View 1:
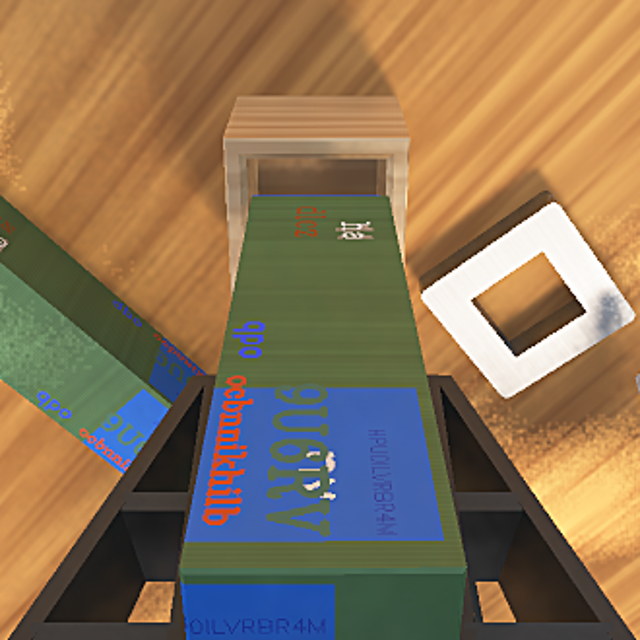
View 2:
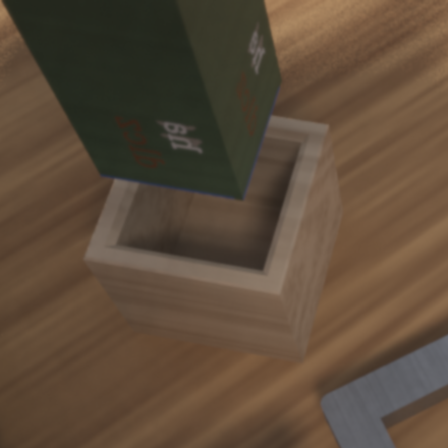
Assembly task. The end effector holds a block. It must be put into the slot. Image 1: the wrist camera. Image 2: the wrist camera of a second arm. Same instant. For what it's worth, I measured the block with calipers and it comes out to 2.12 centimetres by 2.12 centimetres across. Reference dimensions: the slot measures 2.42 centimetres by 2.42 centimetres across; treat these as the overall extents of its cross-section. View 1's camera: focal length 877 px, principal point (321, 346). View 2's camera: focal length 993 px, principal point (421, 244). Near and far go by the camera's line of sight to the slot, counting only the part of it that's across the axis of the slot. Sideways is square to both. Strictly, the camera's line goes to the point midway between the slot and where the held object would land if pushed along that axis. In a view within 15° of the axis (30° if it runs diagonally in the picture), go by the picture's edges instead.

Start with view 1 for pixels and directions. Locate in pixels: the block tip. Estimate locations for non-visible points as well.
(320, 257)
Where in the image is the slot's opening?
(316, 227)
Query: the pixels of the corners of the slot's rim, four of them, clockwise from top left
(245, 160), (387, 160), (382, 288), (251, 288)
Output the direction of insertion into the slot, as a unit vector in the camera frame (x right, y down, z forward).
[0.00, -0.49, 0.87]
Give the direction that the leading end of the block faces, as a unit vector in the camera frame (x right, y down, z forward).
[0.00, -0.48, 0.87]
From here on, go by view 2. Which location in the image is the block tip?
(194, 128)
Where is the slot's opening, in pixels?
(209, 188)
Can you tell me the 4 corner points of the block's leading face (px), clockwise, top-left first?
(148, 60), (282, 82), (243, 202), (101, 177)
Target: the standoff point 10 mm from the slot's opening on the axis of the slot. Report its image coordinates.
(196, 155)
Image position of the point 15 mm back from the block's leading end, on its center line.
(170, 66)
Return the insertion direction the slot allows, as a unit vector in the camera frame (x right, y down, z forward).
[0.01, 0.46, 0.89]
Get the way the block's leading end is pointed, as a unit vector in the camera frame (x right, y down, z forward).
[0.01, 0.46, 0.89]
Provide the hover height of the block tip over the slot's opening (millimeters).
16.0
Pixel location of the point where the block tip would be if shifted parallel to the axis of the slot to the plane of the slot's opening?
(215, 184)
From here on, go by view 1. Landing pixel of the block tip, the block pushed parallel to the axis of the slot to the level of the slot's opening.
(320, 221)
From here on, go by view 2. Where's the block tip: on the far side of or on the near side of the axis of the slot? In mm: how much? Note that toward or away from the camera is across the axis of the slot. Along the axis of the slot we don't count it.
0.4 mm to the far side
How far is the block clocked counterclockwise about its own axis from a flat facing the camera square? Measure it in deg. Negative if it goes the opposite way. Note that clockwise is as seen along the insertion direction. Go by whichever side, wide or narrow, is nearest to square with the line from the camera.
-34
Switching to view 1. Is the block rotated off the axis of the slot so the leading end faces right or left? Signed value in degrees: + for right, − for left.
0
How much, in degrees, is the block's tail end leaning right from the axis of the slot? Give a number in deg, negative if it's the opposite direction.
0
